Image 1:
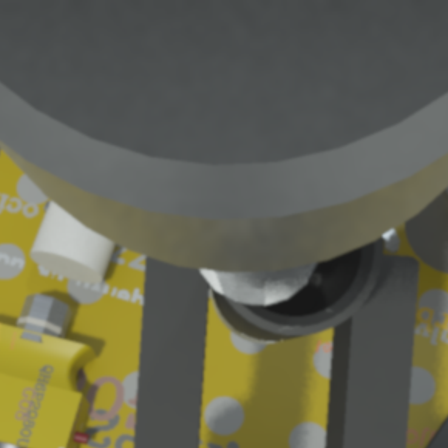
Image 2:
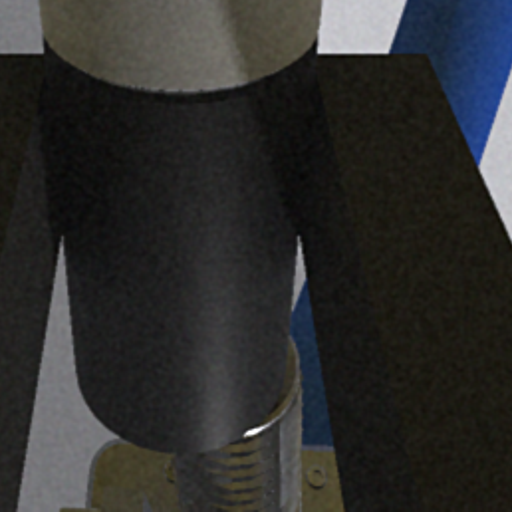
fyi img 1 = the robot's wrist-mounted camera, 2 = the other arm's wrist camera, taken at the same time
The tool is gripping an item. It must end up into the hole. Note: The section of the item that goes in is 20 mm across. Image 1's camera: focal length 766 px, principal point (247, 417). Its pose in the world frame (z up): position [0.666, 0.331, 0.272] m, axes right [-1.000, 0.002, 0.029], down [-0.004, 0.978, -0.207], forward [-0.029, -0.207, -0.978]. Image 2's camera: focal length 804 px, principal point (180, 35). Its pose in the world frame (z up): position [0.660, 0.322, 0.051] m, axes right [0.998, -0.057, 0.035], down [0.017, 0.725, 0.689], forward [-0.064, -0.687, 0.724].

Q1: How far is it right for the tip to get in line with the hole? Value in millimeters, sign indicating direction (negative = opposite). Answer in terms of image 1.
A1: 6.3
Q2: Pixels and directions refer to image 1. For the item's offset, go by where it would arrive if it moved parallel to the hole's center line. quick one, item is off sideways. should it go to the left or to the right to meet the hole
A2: to the right
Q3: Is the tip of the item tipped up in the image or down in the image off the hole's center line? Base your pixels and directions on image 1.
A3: down
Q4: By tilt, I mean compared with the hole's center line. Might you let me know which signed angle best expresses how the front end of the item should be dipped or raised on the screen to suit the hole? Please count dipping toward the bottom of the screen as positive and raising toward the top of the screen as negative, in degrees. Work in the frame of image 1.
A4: -6°
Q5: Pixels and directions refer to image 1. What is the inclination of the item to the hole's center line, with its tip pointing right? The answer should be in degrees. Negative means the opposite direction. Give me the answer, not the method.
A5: 4
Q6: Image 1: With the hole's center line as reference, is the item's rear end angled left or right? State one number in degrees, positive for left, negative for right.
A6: 4
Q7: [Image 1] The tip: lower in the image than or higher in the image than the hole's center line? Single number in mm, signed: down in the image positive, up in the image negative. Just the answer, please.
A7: -0.3
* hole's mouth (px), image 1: (296, 248)
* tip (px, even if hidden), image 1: (258, 245)
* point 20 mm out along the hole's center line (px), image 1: (313, 227)
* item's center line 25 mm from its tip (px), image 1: (255, 196)
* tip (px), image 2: (227, 362)
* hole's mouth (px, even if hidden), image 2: (180, 354)
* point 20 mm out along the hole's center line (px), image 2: (180, 446)
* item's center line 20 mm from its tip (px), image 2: (234, 440)
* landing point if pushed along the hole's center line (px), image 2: (227, 355)
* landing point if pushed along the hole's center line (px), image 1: (257, 246)
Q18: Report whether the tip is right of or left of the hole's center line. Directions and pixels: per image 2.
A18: right
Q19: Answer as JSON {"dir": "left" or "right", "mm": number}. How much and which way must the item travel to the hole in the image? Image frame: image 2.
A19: {"dir": "left", "mm": 6.3}
